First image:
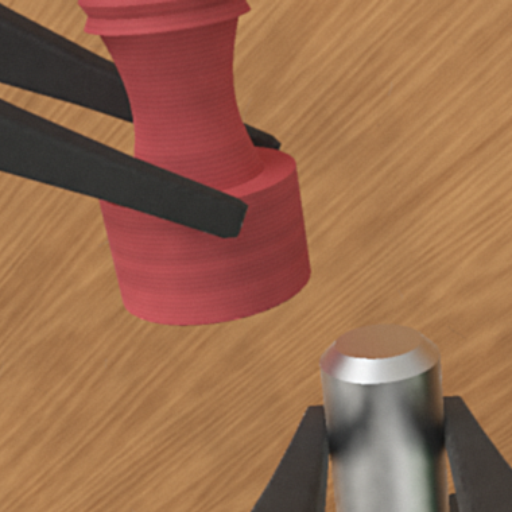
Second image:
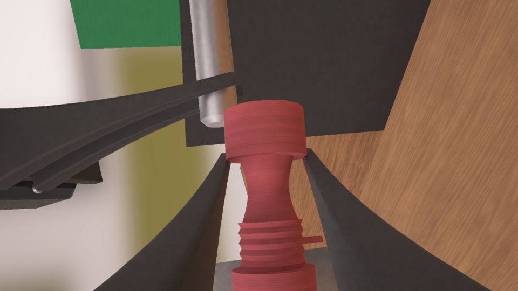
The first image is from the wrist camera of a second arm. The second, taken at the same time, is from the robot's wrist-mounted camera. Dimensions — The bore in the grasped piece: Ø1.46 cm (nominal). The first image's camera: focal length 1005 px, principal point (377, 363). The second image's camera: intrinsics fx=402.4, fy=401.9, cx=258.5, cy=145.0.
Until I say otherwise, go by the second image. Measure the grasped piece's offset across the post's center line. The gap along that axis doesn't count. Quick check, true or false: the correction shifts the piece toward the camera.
False
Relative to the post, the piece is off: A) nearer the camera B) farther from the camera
A
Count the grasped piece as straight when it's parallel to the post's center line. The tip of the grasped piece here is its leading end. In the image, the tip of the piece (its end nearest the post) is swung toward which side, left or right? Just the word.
right
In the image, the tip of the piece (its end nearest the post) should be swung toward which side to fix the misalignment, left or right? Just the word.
left
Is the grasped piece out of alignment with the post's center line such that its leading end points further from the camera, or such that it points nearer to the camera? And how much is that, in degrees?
1° further
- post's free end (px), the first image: (378, 341)
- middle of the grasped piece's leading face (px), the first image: (218, 285)
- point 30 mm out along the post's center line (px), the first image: (356, 78)
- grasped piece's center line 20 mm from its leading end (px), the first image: (190, 136)
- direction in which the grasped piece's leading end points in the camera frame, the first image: [0.10, 0.88, 0.46]
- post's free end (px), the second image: (220, 124)
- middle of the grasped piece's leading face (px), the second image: (263, 110)
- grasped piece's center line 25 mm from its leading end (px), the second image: (268, 190)
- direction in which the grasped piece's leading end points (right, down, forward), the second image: [-0.06, -0.98, 0.17]
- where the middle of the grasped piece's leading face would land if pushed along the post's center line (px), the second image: (262, 104)
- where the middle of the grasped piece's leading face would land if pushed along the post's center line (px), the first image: (220, 300)
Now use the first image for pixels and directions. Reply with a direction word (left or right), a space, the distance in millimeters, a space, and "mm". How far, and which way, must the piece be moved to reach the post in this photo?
right 18.9 mm
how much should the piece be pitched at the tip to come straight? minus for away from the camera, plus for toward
+3°
